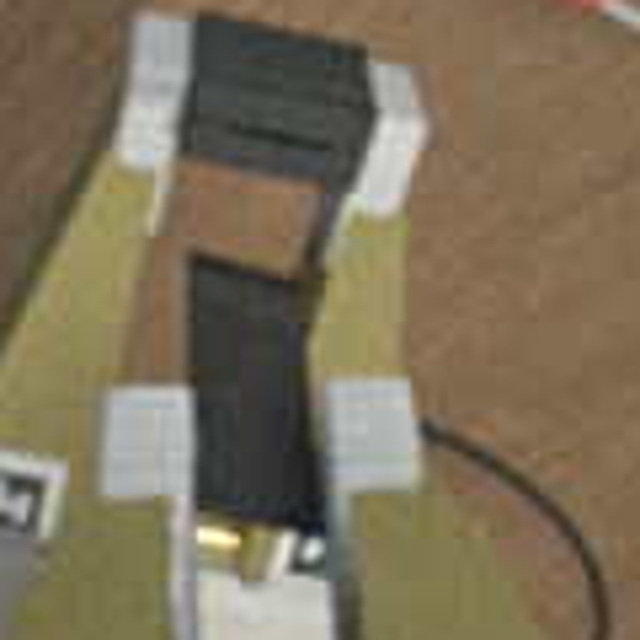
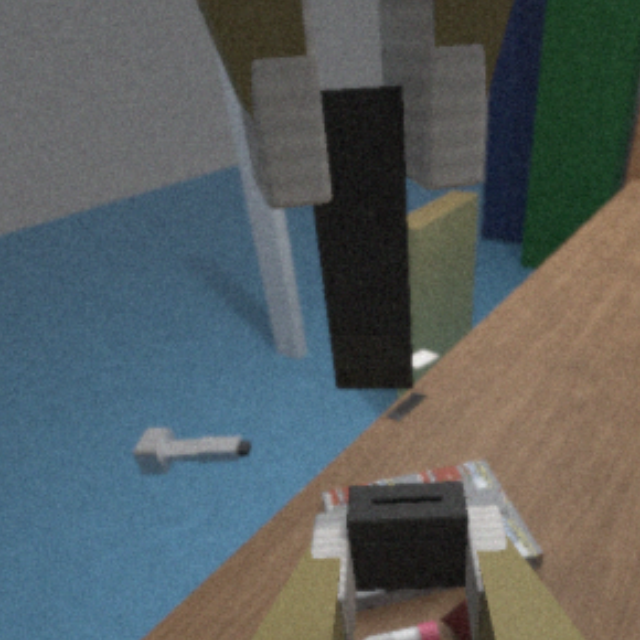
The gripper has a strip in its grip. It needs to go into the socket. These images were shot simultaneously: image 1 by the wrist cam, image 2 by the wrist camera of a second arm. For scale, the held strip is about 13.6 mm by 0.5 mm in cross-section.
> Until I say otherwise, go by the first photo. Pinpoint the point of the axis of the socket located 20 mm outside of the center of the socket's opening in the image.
(284, 223)
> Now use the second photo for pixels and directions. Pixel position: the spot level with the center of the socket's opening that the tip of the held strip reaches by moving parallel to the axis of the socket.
(384, 506)
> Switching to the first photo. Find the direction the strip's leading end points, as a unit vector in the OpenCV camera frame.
[0.00, -0.57, 0.82]
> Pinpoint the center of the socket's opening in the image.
(277, 140)
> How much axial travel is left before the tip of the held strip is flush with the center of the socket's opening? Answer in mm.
27.7 mm
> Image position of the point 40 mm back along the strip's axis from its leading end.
(256, 503)
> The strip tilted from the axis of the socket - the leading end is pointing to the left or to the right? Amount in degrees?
left, 1 degree
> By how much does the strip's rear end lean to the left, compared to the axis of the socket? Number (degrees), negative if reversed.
-1
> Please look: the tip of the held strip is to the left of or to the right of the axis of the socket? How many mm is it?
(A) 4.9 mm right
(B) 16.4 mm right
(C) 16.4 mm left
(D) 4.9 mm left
D
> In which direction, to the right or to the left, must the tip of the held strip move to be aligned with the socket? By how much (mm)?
right, 4.9 mm
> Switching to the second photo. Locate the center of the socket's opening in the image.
(406, 499)
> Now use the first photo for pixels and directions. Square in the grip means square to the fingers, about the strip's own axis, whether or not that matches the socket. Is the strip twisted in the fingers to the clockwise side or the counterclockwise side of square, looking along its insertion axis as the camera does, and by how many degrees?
the clockwise side, 22 degrees
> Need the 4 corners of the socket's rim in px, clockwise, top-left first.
(225, 124), (332, 146), (329, 155), (222, 133)
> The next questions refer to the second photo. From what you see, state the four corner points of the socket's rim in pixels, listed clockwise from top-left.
(371, 499), (440, 496), (441, 500), (371, 503)
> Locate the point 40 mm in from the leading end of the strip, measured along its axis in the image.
(352, 115)
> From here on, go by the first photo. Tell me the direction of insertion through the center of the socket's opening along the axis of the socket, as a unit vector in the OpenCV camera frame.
[0.01, -0.61, 0.80]
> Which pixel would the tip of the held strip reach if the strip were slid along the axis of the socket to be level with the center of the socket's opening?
(240, 143)
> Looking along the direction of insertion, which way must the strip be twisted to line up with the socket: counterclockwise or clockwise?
counterclockwise
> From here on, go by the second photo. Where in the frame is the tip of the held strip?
(374, 389)
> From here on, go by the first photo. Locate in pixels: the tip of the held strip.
(244, 264)
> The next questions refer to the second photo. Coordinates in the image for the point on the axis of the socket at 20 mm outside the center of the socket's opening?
(402, 419)
